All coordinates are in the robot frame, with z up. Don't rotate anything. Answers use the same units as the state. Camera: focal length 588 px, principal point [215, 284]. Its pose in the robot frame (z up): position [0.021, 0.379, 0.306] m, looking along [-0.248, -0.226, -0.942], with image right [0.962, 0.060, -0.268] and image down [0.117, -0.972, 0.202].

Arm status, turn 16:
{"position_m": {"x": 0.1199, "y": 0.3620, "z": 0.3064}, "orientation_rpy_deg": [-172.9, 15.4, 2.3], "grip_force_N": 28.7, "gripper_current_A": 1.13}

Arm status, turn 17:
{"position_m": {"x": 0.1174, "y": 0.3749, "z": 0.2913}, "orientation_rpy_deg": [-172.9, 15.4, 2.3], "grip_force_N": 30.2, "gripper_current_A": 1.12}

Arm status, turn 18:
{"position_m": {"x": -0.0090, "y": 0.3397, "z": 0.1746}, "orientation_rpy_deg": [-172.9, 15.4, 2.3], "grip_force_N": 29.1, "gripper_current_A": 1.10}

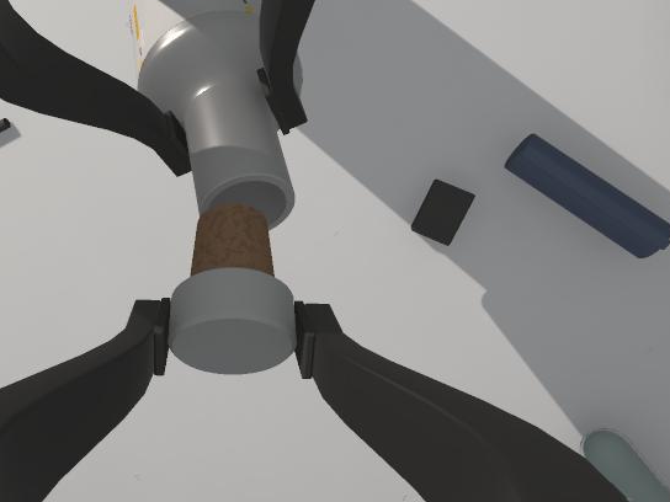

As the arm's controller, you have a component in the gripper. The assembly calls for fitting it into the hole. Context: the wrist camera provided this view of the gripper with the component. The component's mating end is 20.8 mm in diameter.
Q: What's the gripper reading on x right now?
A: -0.0090 m
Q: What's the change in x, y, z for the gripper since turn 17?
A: {"x": -0.1264, "y": -0.0352, "z": -0.1167}
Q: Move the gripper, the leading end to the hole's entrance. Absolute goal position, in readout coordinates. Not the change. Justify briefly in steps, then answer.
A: Now at {"x": -0.0090, "y": 0.3397, "z": 0.1746}
Move by {"x": 0.0022, "y": 0.0044, "z": -0.0072}
x: -0.0090 + 0.0022 = -0.0068
y: 0.3397 + 0.0044 = 0.3441
z: 0.1746 - 0.0072 = 0.1674
Answer: {"x": -0.0068, "y": 0.3441, "z": 0.1674}
